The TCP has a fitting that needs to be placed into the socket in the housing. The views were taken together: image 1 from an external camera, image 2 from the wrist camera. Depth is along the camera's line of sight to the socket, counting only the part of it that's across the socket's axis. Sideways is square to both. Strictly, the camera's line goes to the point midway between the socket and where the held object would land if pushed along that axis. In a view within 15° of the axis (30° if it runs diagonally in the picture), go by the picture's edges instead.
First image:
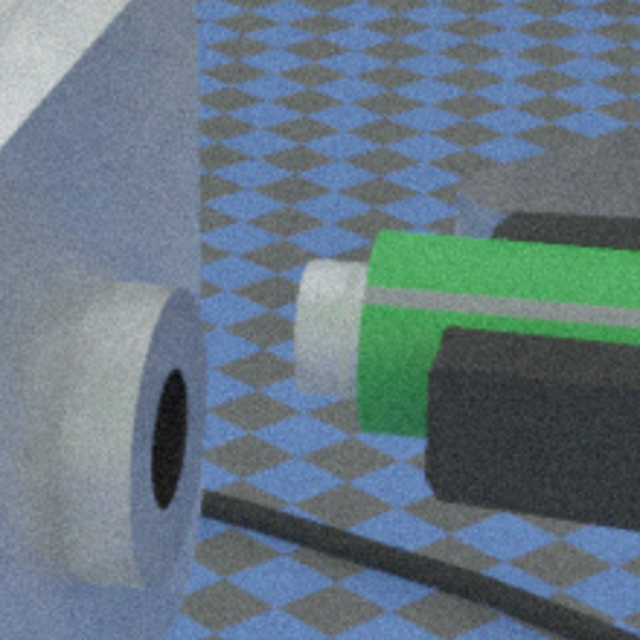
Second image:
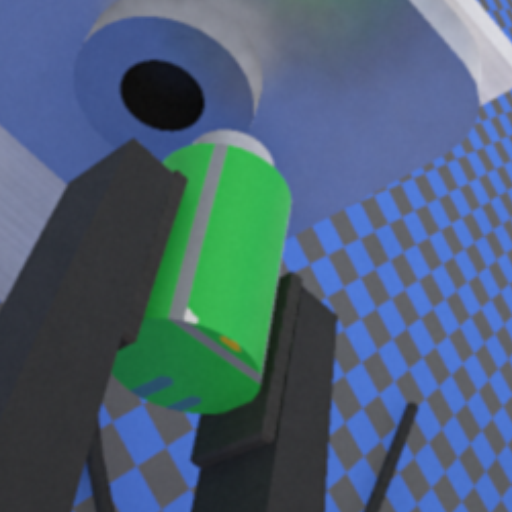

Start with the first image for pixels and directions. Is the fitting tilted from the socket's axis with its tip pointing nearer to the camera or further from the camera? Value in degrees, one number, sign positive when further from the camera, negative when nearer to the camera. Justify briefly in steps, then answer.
If it were straight, the fitting would be seen about 79° from end-on
It's seen about 81° from end-on
Its rear end leans 81 - 79 = 2° further from the camera, so its tip points nearer to the camera
Answer: -2
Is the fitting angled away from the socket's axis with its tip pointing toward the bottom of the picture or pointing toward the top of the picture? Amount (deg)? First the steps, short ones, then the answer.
Tip at (305, 326)
10 mm back along its center line: (418, 336)
If it were straight, that would be at (417, 337)
The difference has a component of 1.0 px toward the top of the picture
At about 11.63 px/mm, that's 1.0 / 11.63 = 0.1 mm
Its rear end leans asin(0.1 / 10) = 1° that way, so its tip points toward the bottom of the picture
Answer: Down, 1°
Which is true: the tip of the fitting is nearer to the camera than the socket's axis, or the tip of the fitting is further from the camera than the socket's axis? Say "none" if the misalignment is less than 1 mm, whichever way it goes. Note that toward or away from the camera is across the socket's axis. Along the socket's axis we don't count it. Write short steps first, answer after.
The first image: tip at (305, 326), socket at (169, 439)
The second image: tip at (231, 162), socket at (161, 96)
Let g be the gap along the axis, d the offset away from the first image's camera, and s the offset downward in the first image
s ≈ -10.9 mm
In the first image it looks 10.7 mm out along the axis: 0.97 g + 0.24 d + 0.01 s = 10.7
In the second image it looks 11.7 mm across the axis (right is positive): 0.63 d - 0.78 s = 11.7
Solving: g = 9.9 mm, d = 5.1 mm
Answer: Further
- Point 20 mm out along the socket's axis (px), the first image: (396, 463)
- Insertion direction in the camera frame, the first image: [-0.97, -0.12, 0.20]
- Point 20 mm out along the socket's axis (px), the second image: (121, 195)
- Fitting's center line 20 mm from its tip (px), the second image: (201, 279)
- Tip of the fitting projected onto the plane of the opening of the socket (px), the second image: (245, 115)
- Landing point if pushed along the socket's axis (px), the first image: (195, 315)
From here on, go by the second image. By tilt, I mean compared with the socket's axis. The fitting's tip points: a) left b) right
a
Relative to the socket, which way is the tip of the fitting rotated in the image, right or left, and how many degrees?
Left, 2 degrees
